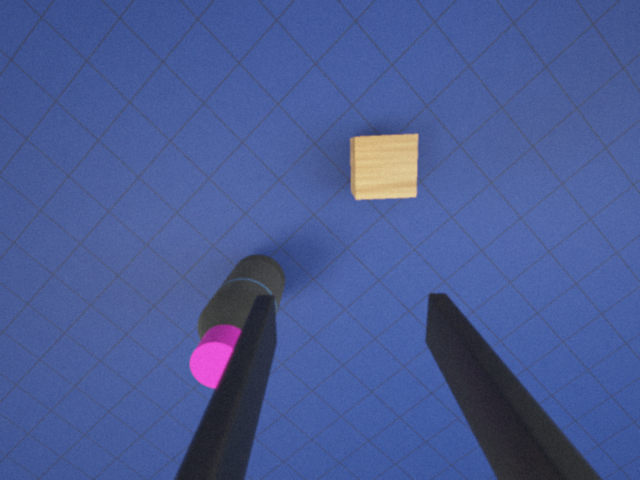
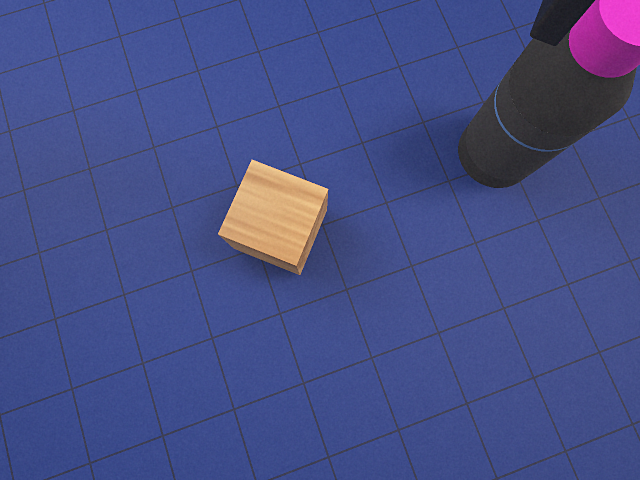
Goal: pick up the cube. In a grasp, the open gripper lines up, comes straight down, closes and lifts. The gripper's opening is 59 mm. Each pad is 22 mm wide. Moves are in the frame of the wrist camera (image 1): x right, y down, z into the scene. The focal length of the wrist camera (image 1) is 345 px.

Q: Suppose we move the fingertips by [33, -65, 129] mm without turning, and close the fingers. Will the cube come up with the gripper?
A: Yes.

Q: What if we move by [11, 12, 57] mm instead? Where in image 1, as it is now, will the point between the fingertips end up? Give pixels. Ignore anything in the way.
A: [361, 316]

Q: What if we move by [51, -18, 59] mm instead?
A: [432, 262]

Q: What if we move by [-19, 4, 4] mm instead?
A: [302, 326]

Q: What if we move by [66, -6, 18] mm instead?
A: [495, 295]

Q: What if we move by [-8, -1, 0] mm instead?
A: [331, 314]

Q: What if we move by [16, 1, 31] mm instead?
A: [379, 306]

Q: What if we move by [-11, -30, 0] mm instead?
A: [321, 241]

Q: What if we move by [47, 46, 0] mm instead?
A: [470, 434]
